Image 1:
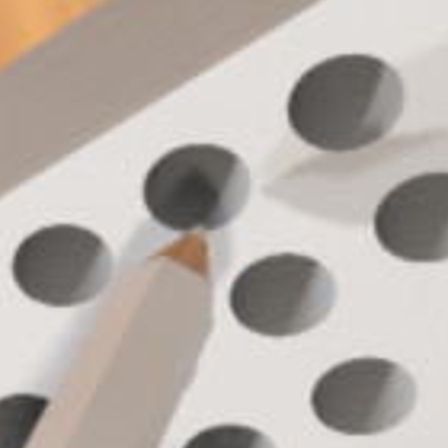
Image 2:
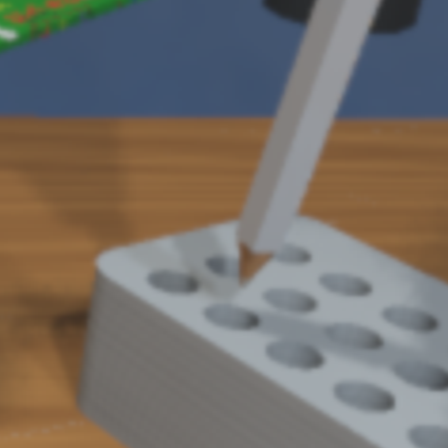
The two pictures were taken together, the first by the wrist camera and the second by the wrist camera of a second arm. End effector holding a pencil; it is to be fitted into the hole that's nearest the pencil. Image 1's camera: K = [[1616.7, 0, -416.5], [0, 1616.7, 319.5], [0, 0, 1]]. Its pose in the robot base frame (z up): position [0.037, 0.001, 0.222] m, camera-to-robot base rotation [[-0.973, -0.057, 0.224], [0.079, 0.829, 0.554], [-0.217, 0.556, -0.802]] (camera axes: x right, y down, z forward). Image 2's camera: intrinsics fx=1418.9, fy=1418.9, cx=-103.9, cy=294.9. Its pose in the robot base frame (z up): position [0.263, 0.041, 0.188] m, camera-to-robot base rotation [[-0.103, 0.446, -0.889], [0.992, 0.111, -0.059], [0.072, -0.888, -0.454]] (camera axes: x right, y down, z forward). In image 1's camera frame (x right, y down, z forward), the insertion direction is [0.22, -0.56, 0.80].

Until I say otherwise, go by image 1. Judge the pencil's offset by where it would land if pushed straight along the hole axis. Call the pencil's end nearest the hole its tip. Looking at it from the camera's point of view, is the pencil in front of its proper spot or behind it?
behind
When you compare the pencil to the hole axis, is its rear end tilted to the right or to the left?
Left
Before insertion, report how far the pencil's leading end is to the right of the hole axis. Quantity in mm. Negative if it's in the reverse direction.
-0.3
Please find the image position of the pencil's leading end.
[200, 229]
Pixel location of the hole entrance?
[196, 189]
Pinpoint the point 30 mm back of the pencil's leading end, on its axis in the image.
[115, 401]
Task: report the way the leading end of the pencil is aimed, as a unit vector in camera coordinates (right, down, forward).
[0.51, -0.55, 0.66]
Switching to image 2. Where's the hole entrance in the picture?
[231, 316]
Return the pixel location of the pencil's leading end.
[242, 285]
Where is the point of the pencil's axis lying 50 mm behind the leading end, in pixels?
[320, 75]
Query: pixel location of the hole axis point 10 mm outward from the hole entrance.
[240, 270]
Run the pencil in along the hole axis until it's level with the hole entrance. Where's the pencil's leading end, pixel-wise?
[235, 317]
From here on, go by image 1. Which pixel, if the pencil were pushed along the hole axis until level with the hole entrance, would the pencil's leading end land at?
[194, 196]
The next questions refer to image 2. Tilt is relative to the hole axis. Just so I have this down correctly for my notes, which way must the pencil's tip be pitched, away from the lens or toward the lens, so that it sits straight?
Toward
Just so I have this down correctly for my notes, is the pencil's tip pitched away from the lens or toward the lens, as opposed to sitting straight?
Away
